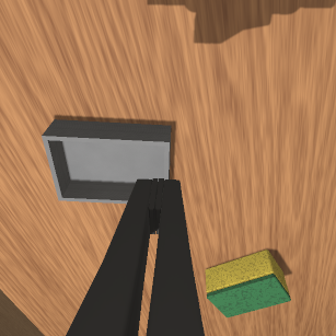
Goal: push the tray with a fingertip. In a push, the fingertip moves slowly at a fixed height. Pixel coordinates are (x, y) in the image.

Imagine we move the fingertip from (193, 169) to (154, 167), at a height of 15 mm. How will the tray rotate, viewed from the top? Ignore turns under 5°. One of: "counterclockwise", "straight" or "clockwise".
straight
